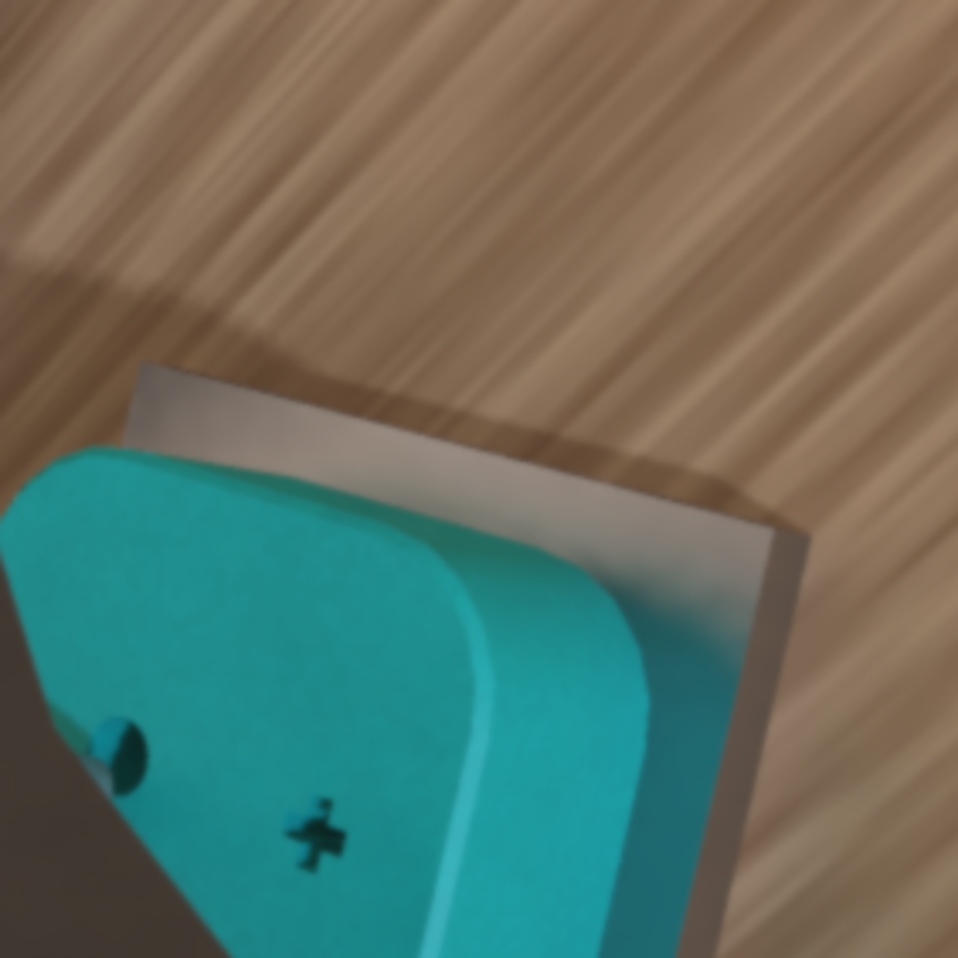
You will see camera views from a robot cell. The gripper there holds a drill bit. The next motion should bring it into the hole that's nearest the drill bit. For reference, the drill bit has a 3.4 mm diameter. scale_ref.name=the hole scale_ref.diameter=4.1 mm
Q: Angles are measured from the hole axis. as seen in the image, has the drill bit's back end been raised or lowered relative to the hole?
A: it's been raised.
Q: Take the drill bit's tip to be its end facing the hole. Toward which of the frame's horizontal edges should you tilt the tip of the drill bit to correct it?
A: Toward the top edge
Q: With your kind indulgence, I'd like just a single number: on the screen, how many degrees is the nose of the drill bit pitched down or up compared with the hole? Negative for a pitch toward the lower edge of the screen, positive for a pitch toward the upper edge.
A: -8°
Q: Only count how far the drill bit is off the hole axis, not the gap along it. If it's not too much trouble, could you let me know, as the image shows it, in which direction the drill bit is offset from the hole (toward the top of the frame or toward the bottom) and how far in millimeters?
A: Toward the bottom of the frame, 1.8 mm
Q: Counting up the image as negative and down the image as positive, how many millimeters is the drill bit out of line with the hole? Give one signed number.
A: +1.8 mm
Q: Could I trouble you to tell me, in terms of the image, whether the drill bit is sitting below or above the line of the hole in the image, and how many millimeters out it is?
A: Below, 1.8 mm
